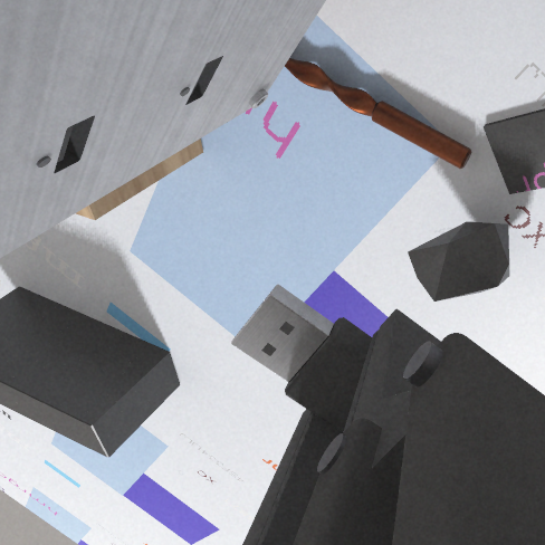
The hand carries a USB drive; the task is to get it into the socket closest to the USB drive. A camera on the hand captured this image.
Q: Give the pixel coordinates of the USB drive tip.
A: [253, 313]
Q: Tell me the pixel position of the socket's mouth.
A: [73, 145]
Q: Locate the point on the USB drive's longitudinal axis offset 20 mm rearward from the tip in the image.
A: [349, 379]
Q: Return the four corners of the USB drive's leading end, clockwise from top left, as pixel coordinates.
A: [277, 282], [269, 293], [229, 343], [239, 330]
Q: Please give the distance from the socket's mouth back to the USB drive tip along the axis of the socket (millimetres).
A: 36.6 mm
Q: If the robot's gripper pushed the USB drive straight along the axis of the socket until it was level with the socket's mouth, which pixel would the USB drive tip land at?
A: [74, 156]
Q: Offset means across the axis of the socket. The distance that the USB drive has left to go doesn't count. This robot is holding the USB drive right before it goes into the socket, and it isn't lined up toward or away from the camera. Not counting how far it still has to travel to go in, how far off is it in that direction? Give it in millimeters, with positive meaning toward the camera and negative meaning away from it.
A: -3.6 mm
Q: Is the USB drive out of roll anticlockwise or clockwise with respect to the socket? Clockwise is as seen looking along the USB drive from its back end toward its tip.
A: Clockwise
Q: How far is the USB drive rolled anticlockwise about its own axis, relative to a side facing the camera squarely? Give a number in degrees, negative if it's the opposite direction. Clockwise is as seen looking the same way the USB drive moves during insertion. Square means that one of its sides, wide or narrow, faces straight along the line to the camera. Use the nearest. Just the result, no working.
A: 33
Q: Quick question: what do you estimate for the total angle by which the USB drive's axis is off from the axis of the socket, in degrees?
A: 6 deg
